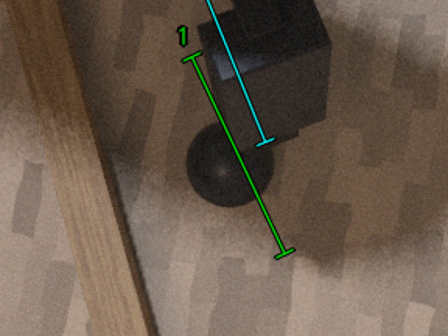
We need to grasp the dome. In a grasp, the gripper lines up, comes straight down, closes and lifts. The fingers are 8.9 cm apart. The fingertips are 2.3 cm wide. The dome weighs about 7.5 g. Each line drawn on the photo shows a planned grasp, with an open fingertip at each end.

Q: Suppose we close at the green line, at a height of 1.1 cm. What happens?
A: It slips out of the fingers as they lift.
